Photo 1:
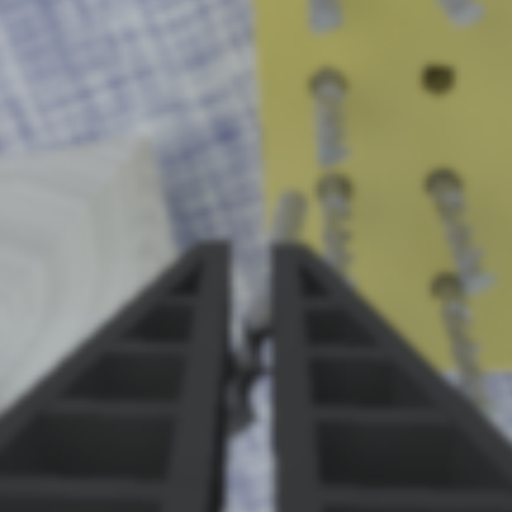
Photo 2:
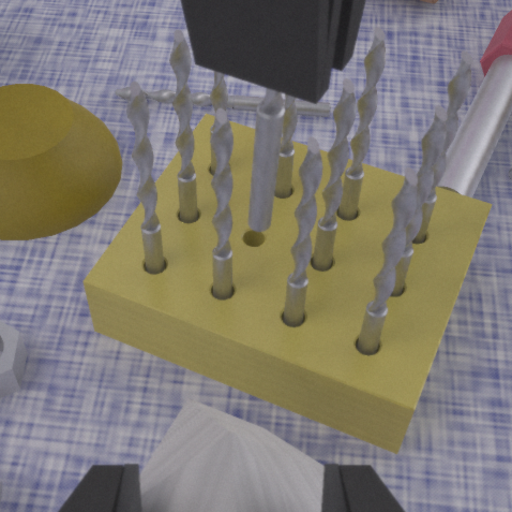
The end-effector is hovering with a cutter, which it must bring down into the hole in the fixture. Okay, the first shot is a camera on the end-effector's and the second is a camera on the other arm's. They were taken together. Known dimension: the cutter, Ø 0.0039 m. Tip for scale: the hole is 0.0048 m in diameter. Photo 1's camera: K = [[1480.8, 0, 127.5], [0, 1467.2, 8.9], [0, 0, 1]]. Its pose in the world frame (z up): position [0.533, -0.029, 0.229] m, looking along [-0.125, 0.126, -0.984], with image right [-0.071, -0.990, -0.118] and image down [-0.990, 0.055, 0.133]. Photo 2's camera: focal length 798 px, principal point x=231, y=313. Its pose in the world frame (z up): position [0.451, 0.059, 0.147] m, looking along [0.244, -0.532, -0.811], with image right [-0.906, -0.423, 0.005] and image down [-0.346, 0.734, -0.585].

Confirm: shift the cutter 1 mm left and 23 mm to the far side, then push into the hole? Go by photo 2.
Not yet. Tilt the cutter's tail end 5.8° to the far side, pivoting on its leading end. Then make that move, and guide it straight in.
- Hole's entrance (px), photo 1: x=438, y=80
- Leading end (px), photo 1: x=293, y=203
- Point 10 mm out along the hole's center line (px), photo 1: x=445, y=93
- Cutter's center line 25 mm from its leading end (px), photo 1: x=273, y=278
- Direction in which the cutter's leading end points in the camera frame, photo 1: [0.19, -0.20, 0.96]
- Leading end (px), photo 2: x=259, y=223
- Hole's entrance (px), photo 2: x=253, y=237
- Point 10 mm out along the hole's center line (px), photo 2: x=255, y=204
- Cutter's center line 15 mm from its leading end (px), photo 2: x=265, y=164
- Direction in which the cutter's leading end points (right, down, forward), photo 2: [-0.03, 0.50, 0.87]
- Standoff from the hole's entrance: 29 mm
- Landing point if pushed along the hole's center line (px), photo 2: x=254, y=325
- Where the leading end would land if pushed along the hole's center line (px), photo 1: x=294, y=150

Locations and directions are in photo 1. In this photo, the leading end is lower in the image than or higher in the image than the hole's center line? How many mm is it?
11 mm lower

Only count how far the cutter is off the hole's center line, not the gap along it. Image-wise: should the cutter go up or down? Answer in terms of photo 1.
Up
